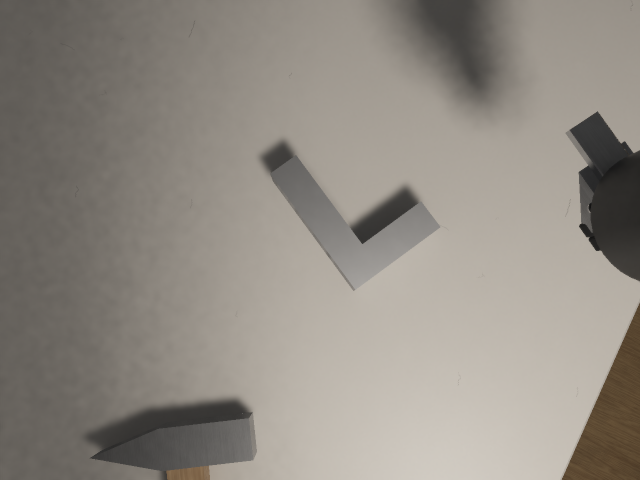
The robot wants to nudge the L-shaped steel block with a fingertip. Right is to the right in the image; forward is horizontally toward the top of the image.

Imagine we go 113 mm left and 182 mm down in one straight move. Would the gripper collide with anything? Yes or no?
Yes
